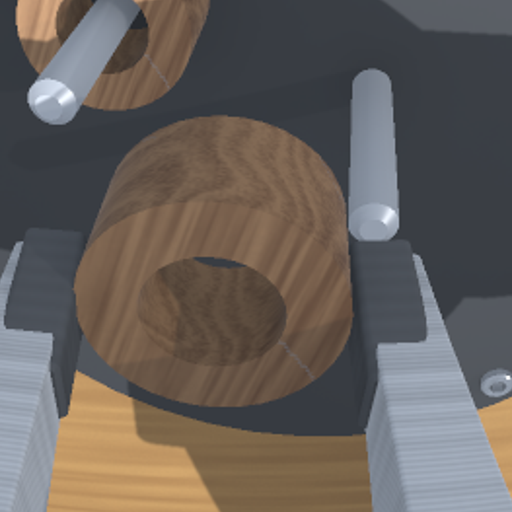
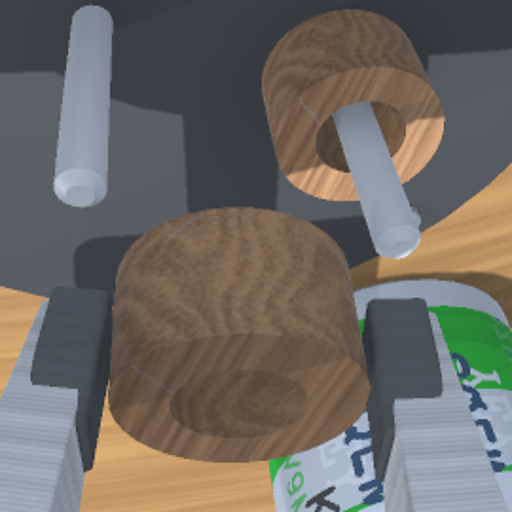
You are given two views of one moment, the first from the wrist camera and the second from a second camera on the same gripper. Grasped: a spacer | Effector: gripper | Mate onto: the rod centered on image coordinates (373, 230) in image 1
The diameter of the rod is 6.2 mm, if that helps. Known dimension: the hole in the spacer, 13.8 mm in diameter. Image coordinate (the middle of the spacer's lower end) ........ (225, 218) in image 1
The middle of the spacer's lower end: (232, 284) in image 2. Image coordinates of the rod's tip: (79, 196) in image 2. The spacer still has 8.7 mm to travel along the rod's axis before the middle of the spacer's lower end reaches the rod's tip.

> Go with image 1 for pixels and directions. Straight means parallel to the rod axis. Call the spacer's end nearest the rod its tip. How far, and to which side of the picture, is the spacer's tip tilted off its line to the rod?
3° to the left

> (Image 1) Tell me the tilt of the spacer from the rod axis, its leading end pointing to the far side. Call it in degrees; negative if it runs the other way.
2

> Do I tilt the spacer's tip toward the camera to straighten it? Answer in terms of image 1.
Yes.

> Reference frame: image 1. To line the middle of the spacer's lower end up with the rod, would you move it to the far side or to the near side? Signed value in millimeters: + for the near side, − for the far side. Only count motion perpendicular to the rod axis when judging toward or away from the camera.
-6.1

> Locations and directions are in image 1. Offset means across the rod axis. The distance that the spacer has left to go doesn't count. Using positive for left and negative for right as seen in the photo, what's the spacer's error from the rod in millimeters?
+16.7 mm

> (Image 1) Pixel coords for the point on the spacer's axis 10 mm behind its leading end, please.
(217, 275)

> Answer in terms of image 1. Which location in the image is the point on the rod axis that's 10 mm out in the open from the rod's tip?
(373, 284)

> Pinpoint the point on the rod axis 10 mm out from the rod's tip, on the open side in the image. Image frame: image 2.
(76, 261)

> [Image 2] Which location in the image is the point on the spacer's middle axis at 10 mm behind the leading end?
(237, 357)

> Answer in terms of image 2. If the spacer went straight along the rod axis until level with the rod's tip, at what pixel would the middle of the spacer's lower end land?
(225, 229)

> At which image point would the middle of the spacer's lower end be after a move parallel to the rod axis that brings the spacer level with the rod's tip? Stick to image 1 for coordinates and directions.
(236, 175)

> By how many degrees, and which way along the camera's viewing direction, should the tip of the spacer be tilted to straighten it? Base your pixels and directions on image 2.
2° away from the camera

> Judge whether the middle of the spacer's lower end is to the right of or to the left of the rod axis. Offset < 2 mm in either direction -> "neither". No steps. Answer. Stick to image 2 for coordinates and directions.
Right

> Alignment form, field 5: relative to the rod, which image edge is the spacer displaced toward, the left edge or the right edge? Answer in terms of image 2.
Right edge
